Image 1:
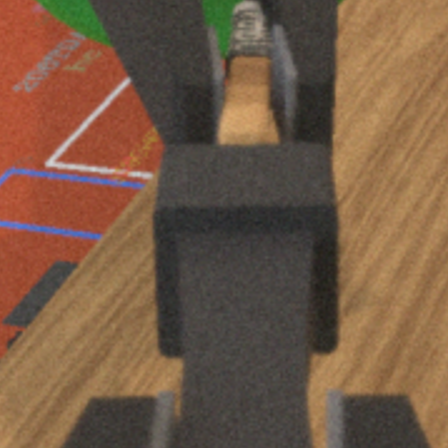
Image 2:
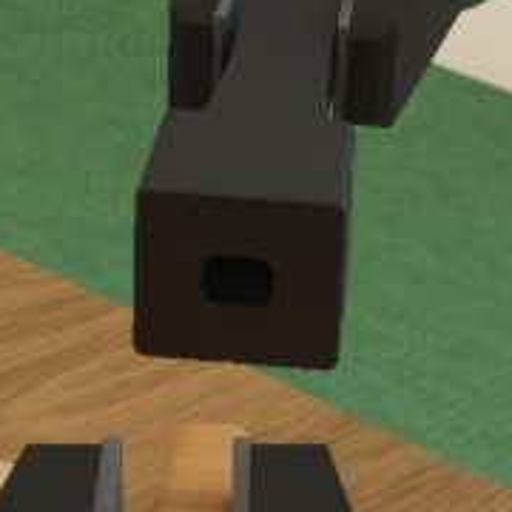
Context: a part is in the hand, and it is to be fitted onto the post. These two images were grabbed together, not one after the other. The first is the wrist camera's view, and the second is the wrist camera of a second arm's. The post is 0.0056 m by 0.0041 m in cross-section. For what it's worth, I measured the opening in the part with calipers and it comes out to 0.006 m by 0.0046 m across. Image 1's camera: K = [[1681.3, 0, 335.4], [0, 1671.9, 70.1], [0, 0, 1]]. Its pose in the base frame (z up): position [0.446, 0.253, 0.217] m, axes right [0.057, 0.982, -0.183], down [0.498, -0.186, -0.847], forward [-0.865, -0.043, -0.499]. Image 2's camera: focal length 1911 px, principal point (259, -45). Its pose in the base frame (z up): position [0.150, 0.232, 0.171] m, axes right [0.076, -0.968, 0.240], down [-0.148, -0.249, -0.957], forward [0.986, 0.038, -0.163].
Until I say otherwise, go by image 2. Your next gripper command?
Tilt the part's back end 3° toward the camera, pivoting on its leading end. Twist it 2° clockwise, as seen from its back end. Shift the part 1 mm right and 1 mm toward the camera. Then push it straight on.
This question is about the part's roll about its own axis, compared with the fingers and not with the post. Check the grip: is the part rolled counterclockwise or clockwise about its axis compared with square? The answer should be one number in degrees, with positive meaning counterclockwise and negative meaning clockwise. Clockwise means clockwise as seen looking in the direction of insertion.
0
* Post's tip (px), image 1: (242, 142)
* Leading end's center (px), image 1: (247, 213)
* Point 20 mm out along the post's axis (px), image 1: (234, 204)
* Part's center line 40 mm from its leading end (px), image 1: (245, 414)
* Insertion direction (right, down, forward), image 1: [-0.01, -0.29, 0.96]
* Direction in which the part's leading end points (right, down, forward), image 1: [-0.04, -0.33, 0.94]
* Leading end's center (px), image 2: (237, 281)
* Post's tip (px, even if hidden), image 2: (213, 440)
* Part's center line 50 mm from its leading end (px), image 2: (287, 54)
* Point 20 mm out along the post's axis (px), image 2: (251, 292)
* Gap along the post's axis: 22 mm
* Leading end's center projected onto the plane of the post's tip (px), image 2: (194, 441)
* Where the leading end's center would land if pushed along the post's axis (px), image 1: (255, 144)
